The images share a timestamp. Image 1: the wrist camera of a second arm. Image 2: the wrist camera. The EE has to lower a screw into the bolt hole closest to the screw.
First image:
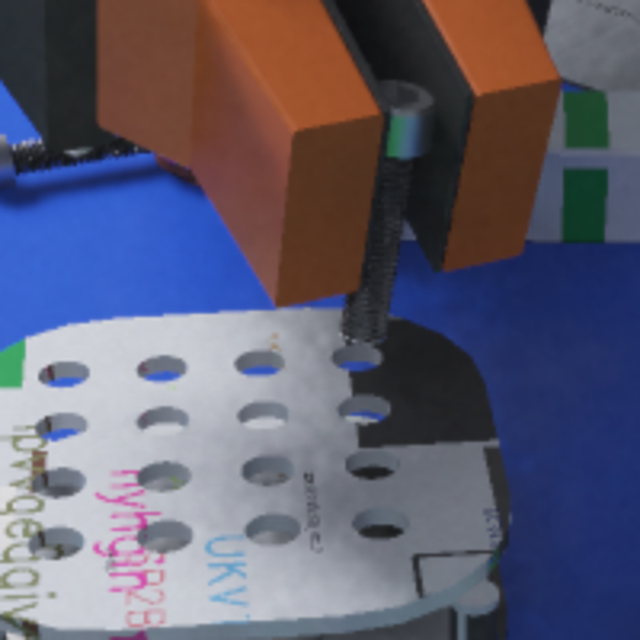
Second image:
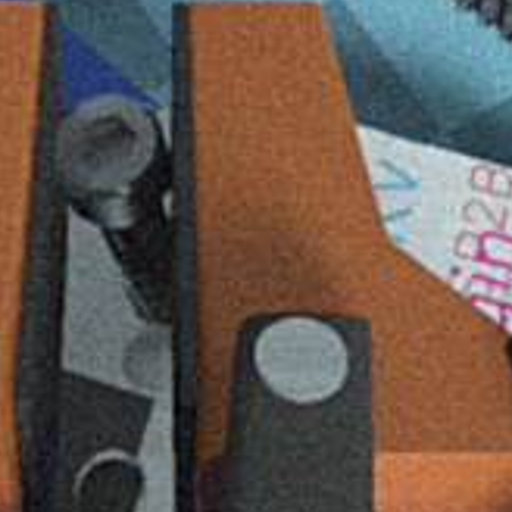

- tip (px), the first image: [362, 334]
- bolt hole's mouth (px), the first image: [372, 464]
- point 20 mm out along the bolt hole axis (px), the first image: [368, 300]
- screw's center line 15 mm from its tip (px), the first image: [383, 201]
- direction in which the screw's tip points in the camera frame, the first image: [-0.14, 0.74, 0.66]
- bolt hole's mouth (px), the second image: [154, 358]
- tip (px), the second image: [163, 298]
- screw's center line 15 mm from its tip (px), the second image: [132, 216]
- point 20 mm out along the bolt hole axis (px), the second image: [155, 275]
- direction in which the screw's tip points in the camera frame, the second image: [0.15, 0.60, 0.78]
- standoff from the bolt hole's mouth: 16 mm
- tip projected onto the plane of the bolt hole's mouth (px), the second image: [161, 362]
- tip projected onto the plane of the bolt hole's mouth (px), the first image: [366, 463]
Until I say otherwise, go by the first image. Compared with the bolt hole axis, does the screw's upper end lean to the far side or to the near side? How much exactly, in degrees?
1 degree to the far side
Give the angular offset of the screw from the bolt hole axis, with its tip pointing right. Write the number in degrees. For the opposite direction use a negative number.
-9
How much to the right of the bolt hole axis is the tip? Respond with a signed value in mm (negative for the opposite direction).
-1
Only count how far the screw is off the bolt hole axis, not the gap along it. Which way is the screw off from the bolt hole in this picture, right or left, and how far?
Left, 1 mm
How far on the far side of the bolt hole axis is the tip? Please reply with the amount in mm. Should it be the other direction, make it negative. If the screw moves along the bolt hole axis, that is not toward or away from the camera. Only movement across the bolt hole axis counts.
0
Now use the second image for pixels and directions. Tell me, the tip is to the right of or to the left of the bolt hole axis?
right
